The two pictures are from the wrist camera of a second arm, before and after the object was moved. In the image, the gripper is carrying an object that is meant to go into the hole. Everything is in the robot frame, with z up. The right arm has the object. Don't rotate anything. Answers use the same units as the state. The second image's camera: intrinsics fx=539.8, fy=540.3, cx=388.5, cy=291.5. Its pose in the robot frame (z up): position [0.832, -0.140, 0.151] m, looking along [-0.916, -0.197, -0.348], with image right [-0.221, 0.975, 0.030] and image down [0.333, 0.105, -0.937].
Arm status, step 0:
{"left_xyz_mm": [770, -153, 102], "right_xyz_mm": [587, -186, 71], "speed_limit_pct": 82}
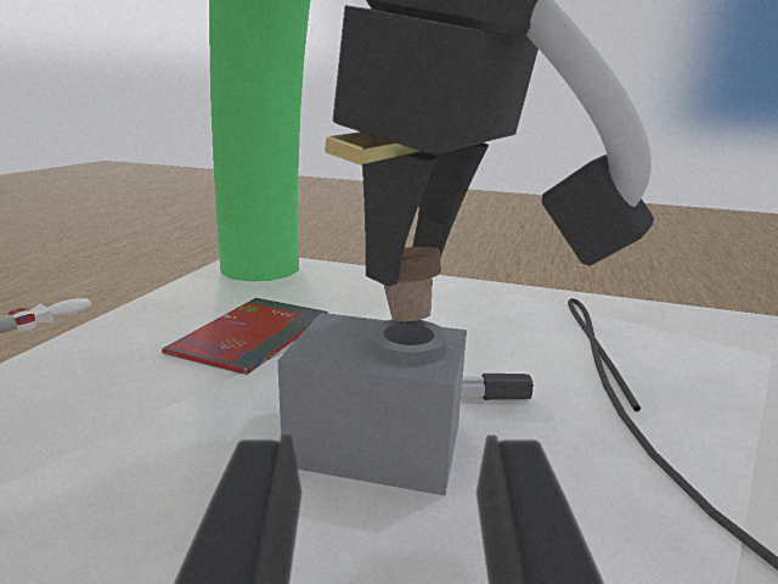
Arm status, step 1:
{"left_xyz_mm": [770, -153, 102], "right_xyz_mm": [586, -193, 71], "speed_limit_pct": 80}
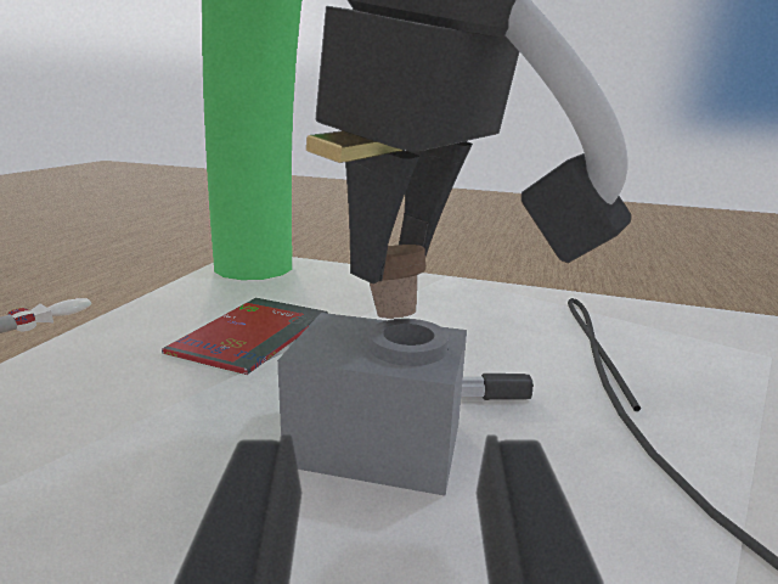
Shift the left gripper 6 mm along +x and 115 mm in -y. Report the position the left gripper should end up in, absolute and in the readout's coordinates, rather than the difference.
[776, -268, 102]
